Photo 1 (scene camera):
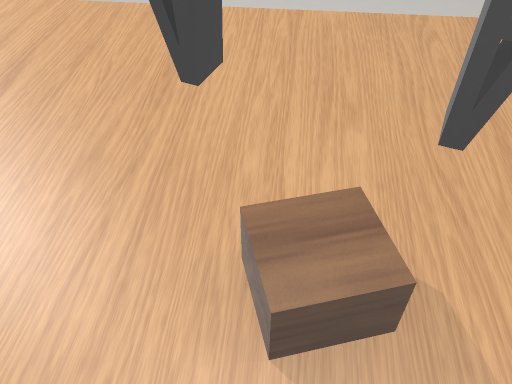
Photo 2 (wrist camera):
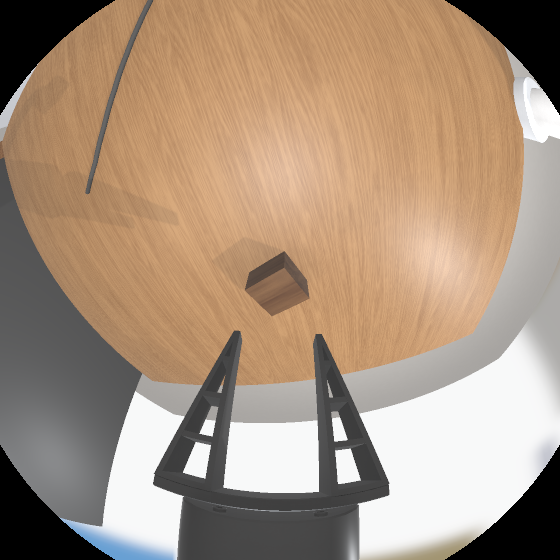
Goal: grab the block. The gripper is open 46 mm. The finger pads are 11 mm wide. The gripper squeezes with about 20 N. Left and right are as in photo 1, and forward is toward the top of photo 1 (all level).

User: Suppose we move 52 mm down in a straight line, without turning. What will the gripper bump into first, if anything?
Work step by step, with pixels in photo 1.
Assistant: Path of the gripper's tip: (317, 98) to (298, 263)
Height above the table: 88 mm to 36 mm
Nothing is in the way.
Answer: Nothing
